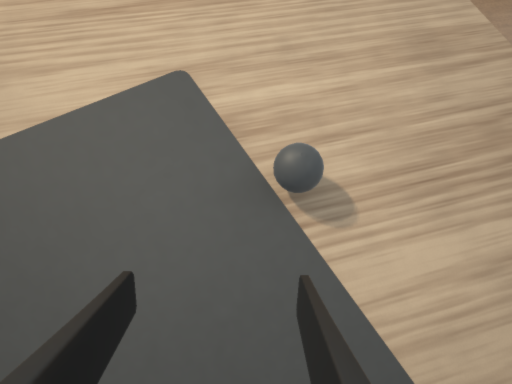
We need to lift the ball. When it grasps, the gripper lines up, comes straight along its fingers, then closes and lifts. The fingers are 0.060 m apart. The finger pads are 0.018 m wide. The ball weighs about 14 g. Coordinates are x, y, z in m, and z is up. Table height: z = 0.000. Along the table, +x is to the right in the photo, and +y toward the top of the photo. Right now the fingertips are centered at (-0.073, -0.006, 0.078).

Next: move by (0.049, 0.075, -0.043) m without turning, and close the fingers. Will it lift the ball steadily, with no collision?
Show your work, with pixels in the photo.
Open fingertips: (260, 172) and (353, 176)
Their height above the table: 0.035 m
Way in: clear.
Between the pads: nothing. They close 0.004 m short of it.
Answer: No

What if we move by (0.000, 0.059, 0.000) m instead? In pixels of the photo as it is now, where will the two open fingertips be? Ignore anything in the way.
(159, 153) and (289, 158)

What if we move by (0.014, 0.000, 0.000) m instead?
(174, 290) and (334, 294)
